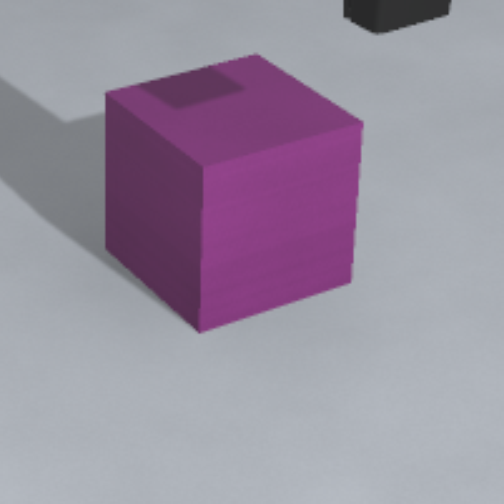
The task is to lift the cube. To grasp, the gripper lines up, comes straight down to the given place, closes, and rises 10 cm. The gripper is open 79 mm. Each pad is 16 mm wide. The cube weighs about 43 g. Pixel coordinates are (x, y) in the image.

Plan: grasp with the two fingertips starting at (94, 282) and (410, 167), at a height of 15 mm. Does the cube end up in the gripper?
Yes.
